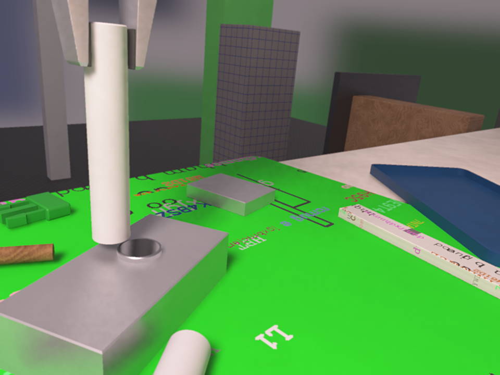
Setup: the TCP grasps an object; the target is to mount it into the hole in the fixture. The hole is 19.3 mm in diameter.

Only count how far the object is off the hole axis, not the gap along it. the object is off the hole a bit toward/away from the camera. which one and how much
away, 8.2 mm
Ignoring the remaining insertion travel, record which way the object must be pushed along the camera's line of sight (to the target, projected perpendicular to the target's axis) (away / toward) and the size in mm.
Toward, 8.2 mm
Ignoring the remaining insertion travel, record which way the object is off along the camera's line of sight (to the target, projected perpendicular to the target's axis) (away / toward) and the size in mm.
Away, 8.2 mm
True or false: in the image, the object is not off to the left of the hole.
False
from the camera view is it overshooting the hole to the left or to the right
to the left
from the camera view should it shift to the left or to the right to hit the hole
to the right
